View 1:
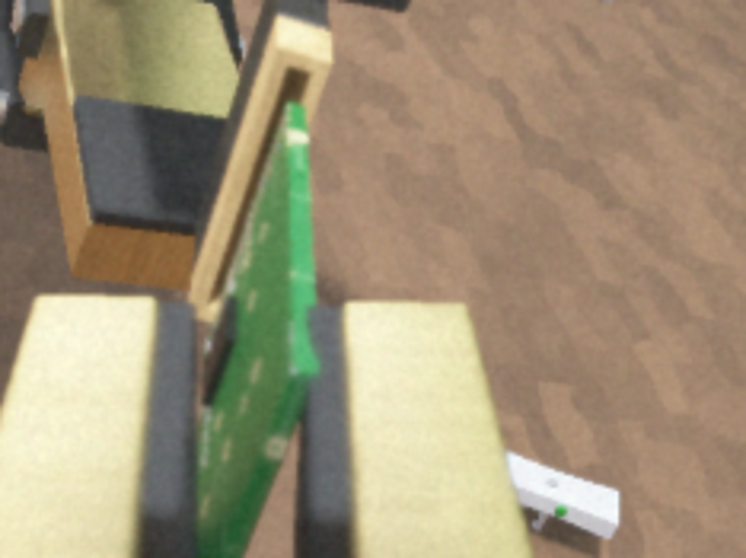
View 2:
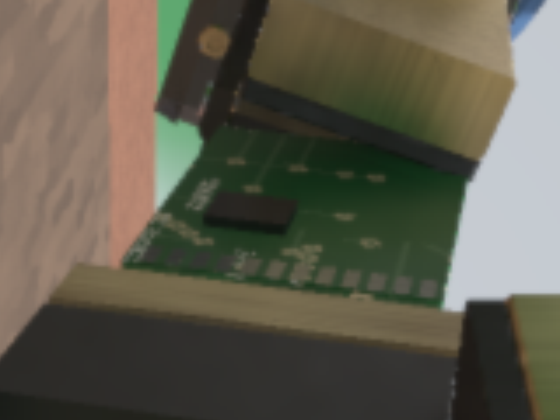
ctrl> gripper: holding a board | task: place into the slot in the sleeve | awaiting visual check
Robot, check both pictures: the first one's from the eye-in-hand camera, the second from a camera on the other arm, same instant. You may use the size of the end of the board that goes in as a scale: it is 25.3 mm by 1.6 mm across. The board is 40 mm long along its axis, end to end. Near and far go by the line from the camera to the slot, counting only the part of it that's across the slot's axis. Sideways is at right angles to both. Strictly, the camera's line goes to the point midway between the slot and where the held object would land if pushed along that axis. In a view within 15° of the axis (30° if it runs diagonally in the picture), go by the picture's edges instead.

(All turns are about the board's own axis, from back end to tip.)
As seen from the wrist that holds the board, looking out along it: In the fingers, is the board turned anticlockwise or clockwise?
clockwise
